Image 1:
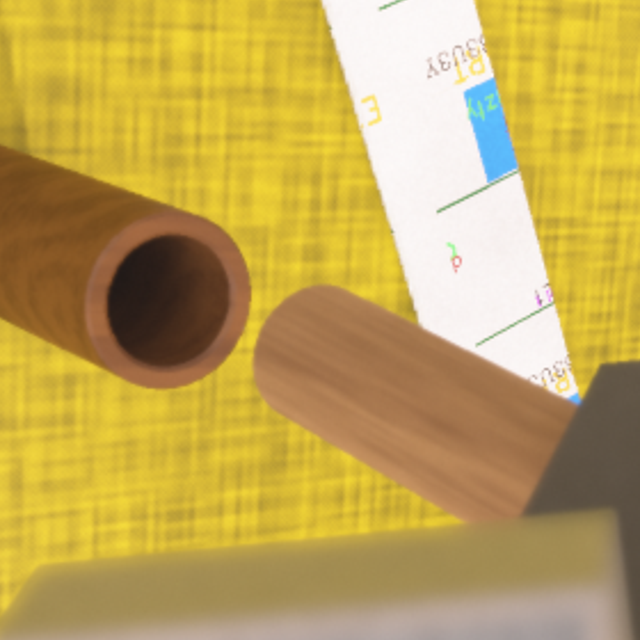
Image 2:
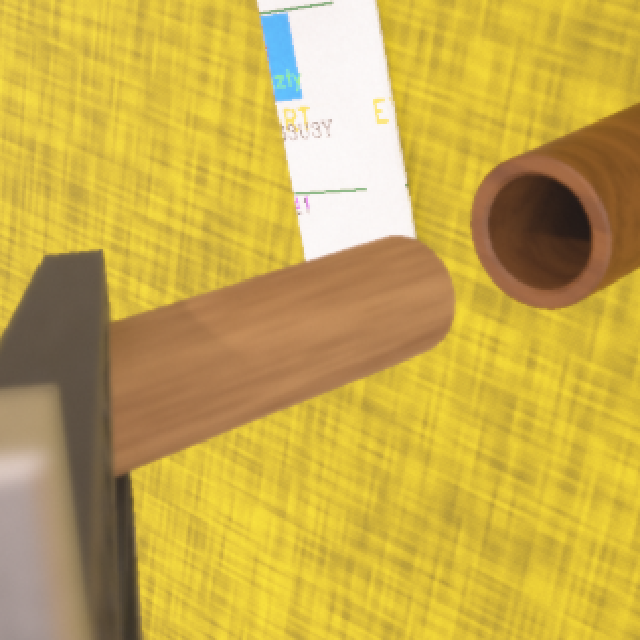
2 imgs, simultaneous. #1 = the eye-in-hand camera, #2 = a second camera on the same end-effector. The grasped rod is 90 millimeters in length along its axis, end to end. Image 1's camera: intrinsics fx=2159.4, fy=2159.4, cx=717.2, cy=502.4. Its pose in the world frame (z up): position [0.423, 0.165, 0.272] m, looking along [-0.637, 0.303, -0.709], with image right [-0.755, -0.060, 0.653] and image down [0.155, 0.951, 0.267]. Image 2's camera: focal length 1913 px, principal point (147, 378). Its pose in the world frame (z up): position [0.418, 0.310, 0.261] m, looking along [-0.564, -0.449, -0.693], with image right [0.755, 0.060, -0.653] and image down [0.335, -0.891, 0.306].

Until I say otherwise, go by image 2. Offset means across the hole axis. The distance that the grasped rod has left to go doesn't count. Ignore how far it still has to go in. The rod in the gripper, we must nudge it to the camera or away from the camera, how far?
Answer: To the camera, 1.2 mm.
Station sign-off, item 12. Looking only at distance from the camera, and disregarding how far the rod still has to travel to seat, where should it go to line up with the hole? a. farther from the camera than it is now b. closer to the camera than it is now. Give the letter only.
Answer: b
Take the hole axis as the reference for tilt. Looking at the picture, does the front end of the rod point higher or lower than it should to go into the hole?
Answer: lower
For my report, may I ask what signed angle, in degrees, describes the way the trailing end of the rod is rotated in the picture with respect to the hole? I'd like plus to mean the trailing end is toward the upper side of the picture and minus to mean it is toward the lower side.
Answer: +4°
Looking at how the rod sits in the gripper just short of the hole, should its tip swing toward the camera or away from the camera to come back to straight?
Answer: Its tip should swing 2° toward the camera.
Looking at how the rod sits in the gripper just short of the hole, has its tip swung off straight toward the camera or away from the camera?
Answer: Its tip has swung 2° away from the camera.
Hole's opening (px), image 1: (172, 302)
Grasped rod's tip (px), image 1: (314, 352)
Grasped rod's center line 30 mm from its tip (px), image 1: (487, 445)
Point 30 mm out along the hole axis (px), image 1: (312, 361)
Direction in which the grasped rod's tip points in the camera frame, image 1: [-0.66, -0.34, 0.67]
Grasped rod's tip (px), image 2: (402, 295)
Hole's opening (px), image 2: (537, 233)
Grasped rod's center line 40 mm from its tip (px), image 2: (180, 374)
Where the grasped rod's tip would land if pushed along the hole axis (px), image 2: (528, 233)
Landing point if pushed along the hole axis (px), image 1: (182, 297)
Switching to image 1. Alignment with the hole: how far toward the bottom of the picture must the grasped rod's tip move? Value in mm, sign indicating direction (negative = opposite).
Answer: 0.9
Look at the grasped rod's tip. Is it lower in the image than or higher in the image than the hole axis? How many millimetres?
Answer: Higher, 0.9 mm
